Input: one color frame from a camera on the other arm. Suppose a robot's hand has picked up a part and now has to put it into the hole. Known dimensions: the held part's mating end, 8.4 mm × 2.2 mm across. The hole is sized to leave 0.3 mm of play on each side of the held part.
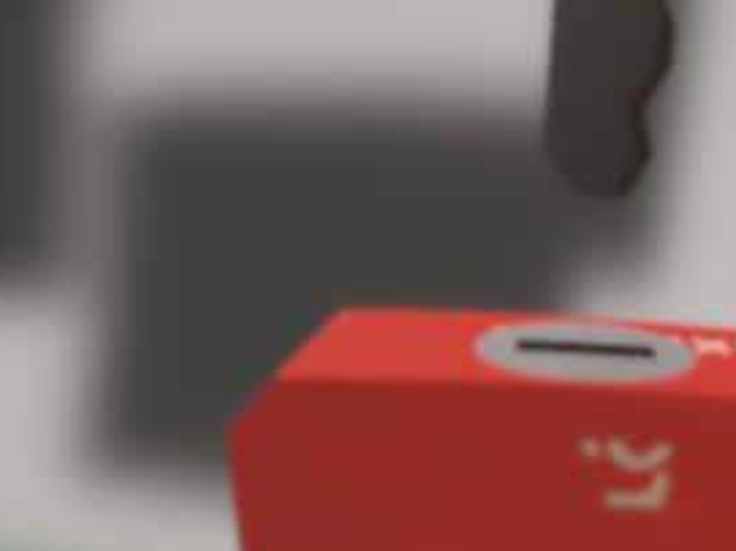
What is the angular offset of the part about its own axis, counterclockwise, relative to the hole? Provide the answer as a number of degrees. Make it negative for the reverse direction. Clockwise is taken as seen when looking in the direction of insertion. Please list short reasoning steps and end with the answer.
Across its tip, its midline runs from (585, 193) to (617, 197)
Matched to the hole, that would run from (582, 194) to (620, 196)
So it's rolled about 35° clockwise
Answer: -35
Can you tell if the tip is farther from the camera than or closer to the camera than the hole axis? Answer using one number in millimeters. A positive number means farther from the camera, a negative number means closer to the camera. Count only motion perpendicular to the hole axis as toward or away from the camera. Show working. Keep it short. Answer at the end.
Tip at (601, 195), hole at (585, 348)
Gap along the axis ≈ 9.8 mm
Pushed straight in, it lands at (591, 334)
Its miss has a component of 14.7 px farther from the camera
Scale that way ≈ 3.76 px/mm
Offset = 14.7 / 3.76 = 3.9 mm
Answer: 3.9
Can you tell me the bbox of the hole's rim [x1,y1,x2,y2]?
[515, 340, 656, 359]
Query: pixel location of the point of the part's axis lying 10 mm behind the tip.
(612, 48)
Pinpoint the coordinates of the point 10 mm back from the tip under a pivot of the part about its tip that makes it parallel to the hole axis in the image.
(612, 48)
